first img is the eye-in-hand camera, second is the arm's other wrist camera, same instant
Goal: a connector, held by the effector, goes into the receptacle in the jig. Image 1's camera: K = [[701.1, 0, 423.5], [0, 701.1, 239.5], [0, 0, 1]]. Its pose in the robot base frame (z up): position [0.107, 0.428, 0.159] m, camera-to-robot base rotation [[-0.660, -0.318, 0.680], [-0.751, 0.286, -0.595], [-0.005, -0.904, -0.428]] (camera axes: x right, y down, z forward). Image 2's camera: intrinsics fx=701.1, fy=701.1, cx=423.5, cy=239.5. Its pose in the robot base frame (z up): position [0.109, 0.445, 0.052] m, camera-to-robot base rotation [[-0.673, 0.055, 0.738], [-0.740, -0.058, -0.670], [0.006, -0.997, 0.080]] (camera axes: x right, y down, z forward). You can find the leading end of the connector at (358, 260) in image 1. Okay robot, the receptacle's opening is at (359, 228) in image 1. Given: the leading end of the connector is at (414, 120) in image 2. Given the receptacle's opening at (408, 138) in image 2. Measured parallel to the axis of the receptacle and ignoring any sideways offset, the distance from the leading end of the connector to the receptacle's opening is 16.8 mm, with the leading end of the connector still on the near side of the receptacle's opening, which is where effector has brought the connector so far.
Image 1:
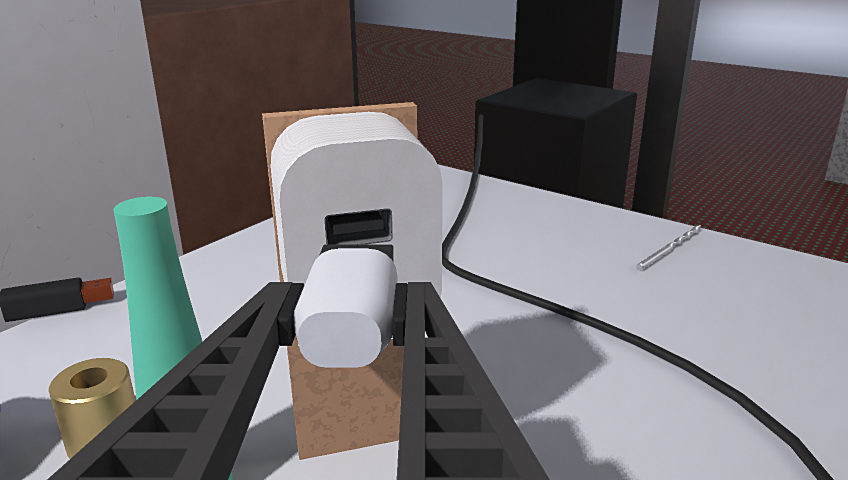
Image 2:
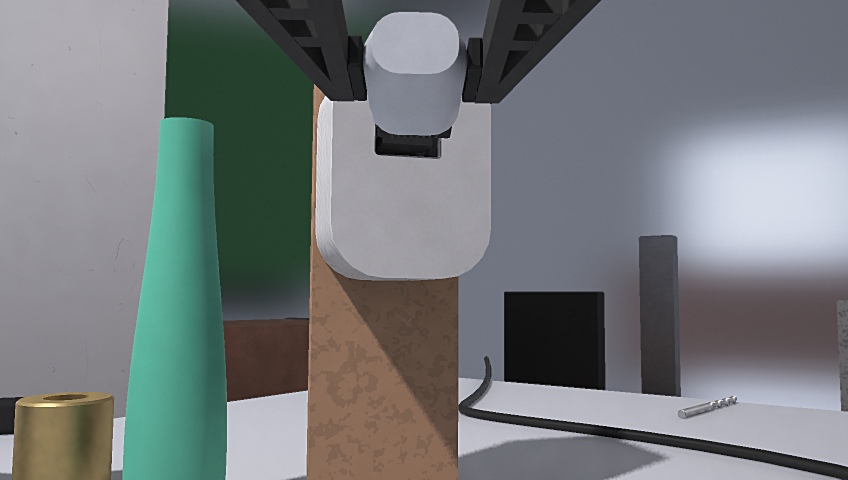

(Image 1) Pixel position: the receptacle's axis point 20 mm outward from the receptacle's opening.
(377, 265)

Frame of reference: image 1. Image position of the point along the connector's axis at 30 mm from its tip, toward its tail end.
(343, 323)

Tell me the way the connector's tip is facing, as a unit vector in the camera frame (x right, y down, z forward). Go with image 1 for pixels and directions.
[0.00, -0.34, 0.94]

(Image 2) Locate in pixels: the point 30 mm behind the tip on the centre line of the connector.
(415, 59)

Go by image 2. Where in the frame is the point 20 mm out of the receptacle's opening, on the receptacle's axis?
(434, 118)

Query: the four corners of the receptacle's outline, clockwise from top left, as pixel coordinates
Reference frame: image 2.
(376, 118), (440, 124), (440, 157), (375, 153)

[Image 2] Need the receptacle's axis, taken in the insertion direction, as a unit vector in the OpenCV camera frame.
[-0.29, 0.07, 0.95]

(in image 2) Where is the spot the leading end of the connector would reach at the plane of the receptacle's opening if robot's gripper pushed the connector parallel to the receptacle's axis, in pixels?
(394, 137)

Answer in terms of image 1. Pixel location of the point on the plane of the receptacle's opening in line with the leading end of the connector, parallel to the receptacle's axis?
(345, 230)

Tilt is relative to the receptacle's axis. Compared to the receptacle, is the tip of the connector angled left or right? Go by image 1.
Right.

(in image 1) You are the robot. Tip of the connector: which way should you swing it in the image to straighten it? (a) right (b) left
b

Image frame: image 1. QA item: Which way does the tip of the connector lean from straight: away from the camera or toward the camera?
The tip leans 11° away from the camera.

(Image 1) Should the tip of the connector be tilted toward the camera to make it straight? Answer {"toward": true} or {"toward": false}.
{"toward": true}

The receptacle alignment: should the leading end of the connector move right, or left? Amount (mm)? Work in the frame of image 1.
right, 3.2 mm

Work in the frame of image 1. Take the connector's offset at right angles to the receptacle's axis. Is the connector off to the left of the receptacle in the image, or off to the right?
It's off to the left.

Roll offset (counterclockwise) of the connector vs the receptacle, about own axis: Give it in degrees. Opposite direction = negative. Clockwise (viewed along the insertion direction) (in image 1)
-1

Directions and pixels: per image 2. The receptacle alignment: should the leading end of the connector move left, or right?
right

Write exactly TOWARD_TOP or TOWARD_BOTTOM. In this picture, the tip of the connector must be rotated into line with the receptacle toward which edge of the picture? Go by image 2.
TOWARD_TOP

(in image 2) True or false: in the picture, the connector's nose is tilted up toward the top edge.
False
